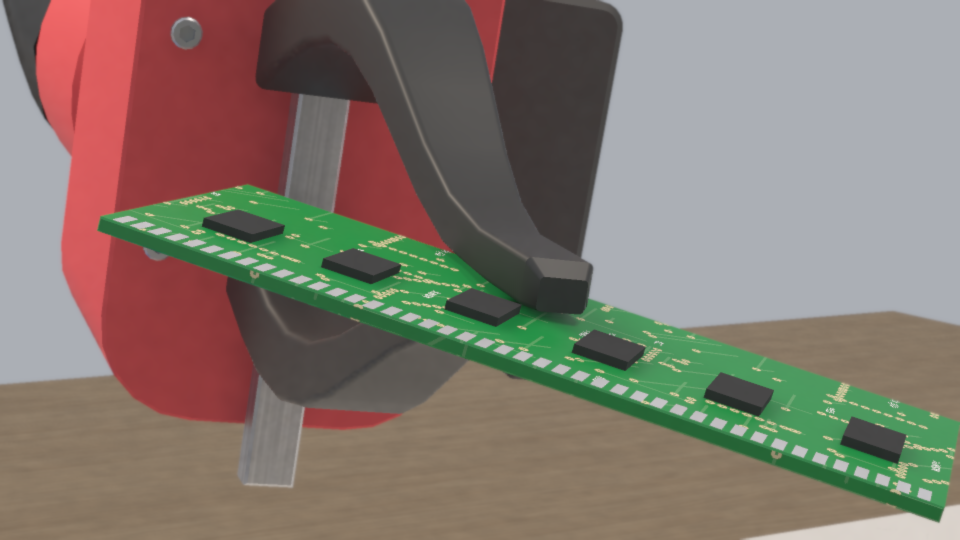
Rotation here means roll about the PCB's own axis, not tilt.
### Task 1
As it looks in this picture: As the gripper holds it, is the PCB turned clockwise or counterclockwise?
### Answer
clockwise

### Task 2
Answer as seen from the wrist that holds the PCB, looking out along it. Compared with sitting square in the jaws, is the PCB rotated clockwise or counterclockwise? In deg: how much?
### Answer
7° counterclockwise

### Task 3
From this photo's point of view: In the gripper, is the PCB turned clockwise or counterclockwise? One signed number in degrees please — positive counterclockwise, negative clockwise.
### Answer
-7
